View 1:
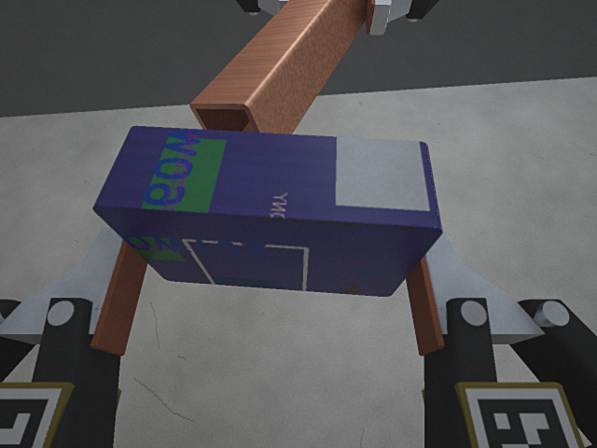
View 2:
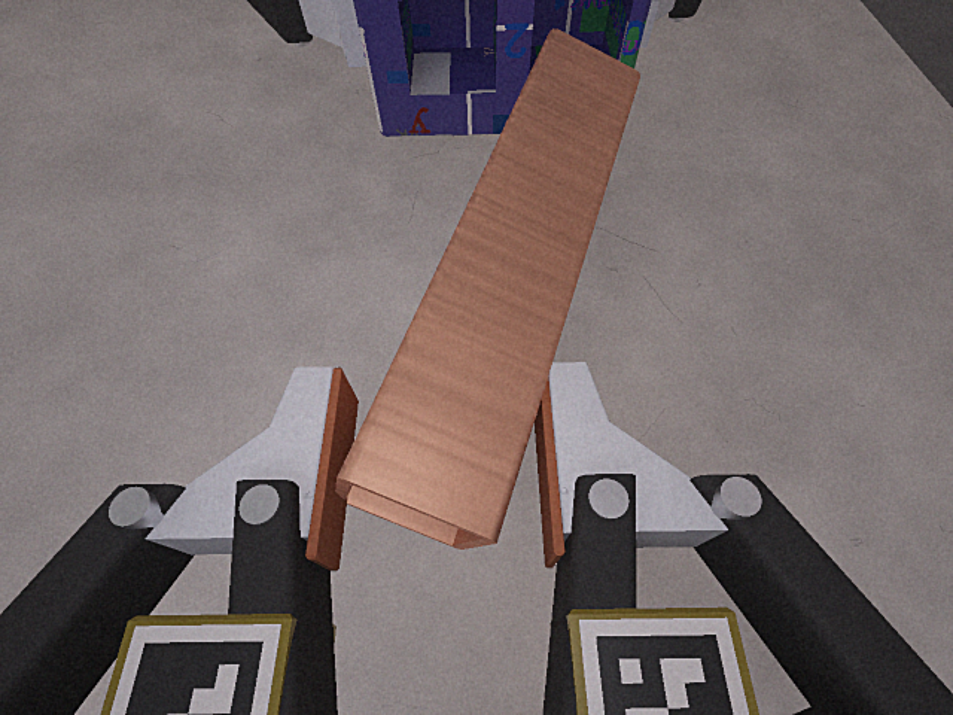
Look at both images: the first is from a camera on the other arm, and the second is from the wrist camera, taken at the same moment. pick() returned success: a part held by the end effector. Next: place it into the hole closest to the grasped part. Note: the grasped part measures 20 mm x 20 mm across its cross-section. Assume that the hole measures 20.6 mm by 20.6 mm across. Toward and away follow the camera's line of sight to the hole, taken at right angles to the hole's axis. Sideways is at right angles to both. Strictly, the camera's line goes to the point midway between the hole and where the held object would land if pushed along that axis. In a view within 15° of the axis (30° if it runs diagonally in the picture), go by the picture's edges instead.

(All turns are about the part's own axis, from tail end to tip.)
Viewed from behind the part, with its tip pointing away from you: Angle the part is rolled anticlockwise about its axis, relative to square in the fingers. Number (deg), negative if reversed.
-17
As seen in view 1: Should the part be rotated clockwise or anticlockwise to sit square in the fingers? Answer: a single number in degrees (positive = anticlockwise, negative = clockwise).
-17
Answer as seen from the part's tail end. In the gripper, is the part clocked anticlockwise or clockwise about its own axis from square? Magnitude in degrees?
17 deg clockwise
